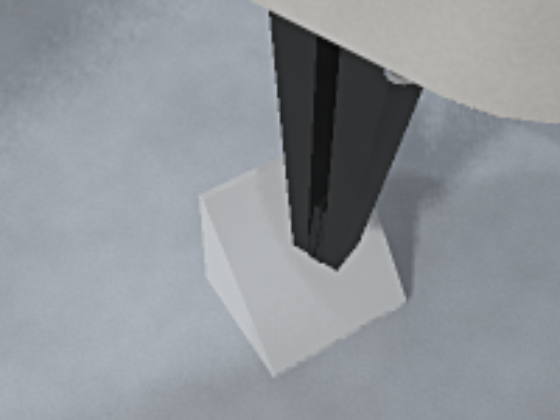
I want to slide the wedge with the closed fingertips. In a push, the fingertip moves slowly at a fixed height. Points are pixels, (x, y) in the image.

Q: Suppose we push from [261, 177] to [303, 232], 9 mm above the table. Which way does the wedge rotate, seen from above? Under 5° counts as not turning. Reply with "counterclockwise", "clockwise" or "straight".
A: clockwise
